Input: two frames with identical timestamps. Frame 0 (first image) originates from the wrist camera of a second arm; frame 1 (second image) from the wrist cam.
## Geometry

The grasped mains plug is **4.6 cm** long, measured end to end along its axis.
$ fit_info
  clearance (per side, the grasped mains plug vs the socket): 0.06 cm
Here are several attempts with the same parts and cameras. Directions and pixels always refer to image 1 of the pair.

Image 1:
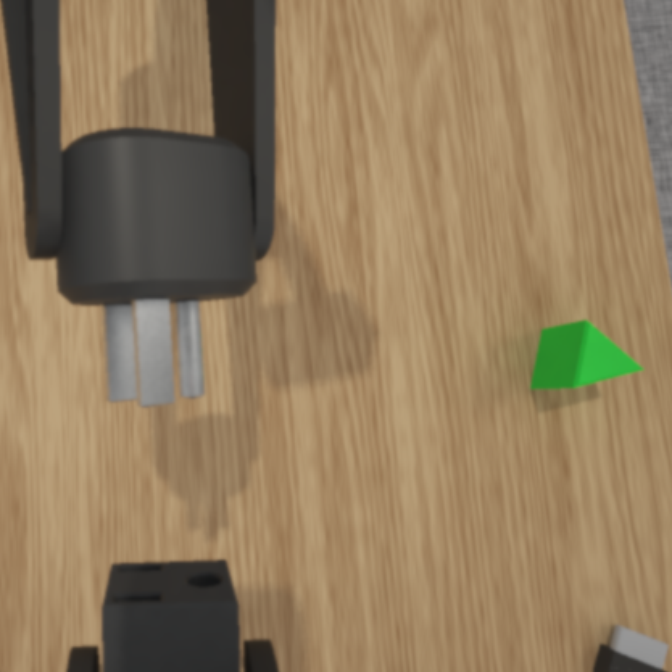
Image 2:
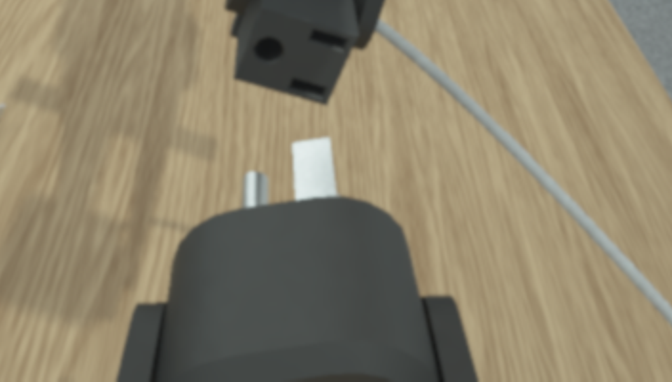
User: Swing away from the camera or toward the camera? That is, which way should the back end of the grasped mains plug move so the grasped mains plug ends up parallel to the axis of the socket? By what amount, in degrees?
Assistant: 1° toward

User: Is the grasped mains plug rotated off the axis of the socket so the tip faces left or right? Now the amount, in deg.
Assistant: 2° right

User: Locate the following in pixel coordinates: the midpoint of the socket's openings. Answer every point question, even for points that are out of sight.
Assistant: (169, 580)

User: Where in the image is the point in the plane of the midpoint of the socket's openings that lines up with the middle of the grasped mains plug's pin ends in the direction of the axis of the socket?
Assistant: (169, 569)

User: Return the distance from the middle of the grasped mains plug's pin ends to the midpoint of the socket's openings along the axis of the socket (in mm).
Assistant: 29.8

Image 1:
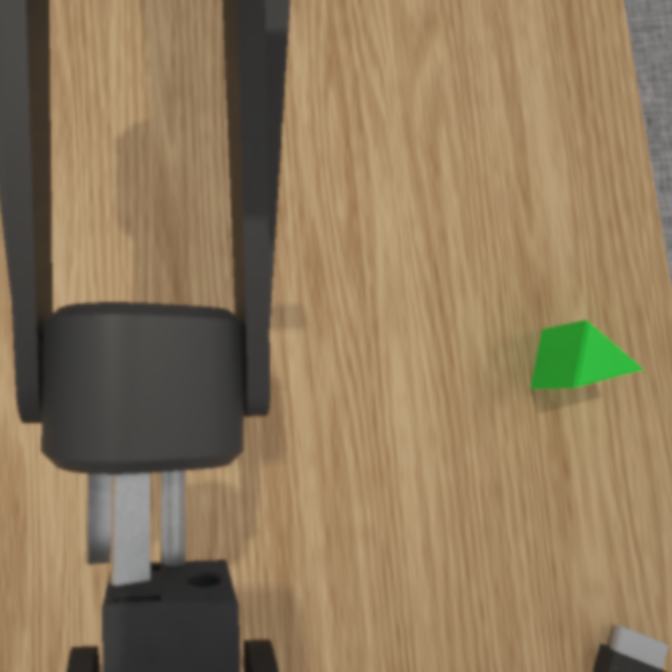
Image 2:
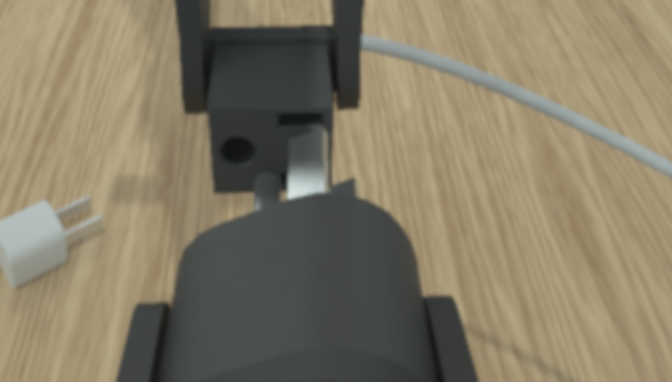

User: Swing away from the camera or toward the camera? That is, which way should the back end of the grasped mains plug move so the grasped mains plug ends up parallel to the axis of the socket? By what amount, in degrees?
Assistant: 4° toward

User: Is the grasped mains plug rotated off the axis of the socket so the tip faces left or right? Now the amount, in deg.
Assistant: 2° left

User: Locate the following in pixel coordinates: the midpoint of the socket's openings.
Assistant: (169, 580)

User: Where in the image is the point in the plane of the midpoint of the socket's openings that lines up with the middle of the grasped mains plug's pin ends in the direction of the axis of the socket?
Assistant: (143, 573)

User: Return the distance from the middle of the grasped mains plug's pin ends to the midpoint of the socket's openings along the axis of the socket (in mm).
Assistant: 0.8

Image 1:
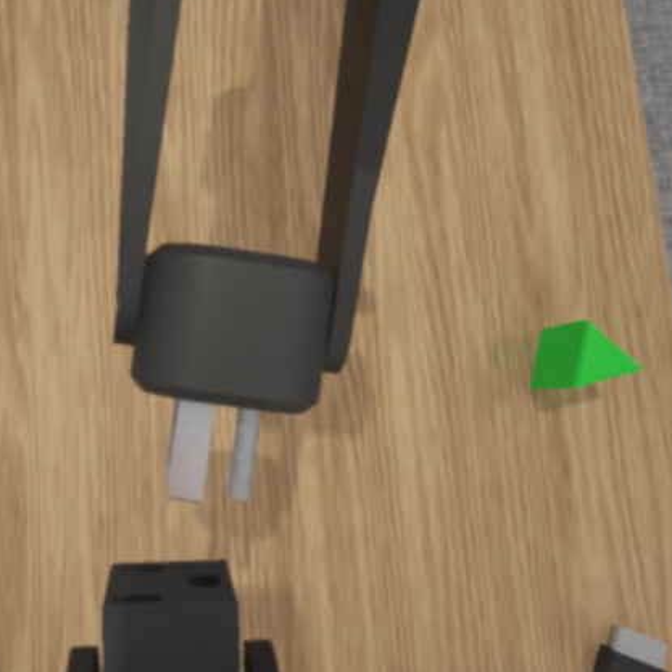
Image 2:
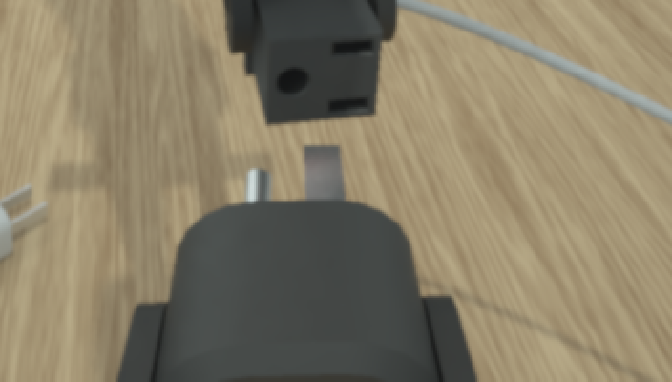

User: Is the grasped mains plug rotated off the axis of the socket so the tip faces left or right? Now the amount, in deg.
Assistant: 10° left

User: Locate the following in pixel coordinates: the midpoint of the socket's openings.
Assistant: (169, 580)

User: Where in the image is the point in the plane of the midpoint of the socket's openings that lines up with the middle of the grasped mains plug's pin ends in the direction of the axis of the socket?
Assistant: (209, 554)

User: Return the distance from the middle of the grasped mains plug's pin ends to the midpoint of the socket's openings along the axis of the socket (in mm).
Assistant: 11.2

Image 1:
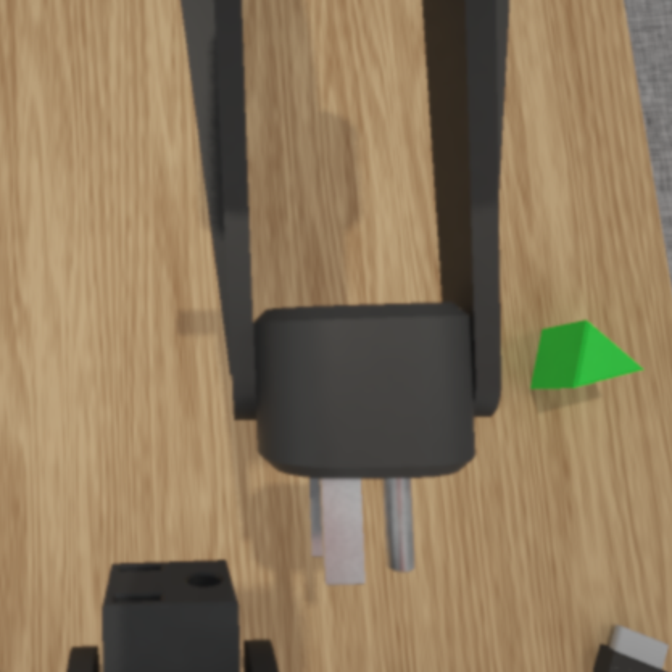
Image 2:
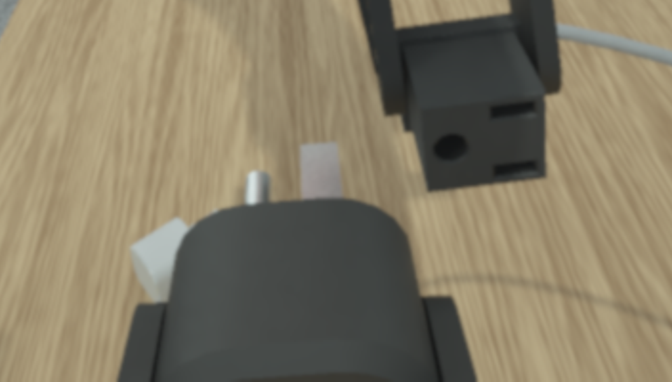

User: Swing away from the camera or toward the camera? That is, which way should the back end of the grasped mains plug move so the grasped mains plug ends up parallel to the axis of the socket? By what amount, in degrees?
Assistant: 0°

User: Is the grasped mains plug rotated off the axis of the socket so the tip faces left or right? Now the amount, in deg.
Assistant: 0°

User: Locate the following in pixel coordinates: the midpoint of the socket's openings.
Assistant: (169, 580)

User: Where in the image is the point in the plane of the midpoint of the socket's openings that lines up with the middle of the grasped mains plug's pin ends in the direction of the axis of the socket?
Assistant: (366, 570)

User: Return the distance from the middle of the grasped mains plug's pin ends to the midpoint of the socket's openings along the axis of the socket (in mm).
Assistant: 0.1
